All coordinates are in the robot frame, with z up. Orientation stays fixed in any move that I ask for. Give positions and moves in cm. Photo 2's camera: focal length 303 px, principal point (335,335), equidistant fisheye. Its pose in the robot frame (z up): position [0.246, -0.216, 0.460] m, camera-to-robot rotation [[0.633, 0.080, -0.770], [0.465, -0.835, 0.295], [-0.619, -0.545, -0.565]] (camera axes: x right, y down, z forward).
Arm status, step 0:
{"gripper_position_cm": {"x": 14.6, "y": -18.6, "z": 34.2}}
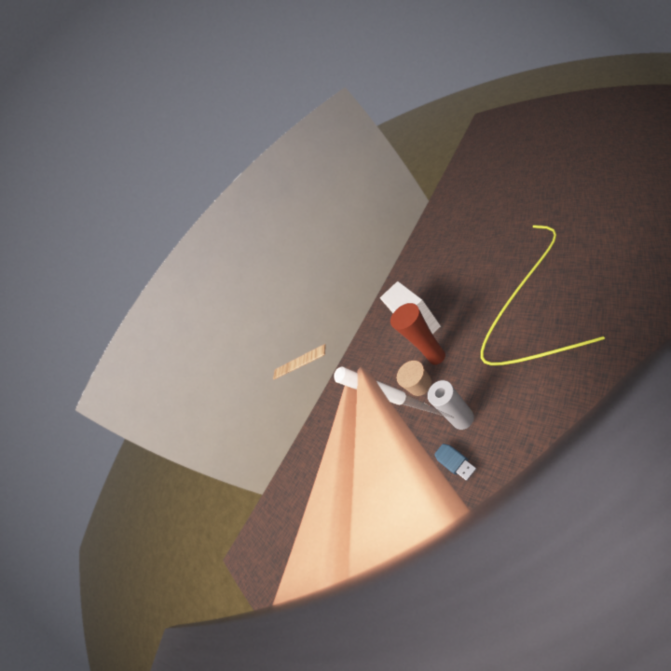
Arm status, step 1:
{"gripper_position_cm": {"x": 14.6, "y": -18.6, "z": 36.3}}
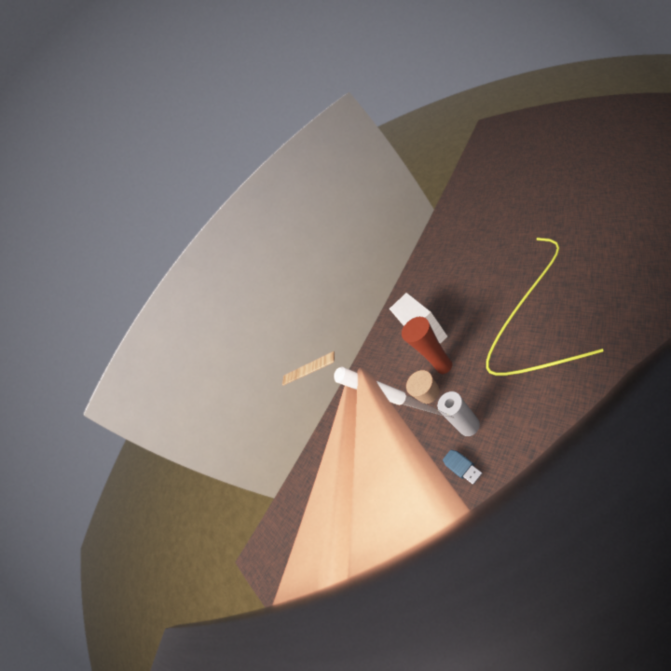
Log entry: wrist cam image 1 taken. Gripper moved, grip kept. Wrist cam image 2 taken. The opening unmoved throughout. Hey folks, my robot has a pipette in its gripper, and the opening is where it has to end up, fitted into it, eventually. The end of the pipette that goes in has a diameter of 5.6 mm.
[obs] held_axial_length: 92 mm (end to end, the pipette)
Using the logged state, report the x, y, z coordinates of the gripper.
{"x": 14.6, "y": -18.6, "z": 36.3}

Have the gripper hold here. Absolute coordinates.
{"x": 14.6, "y": -18.6, "z": 36.3}
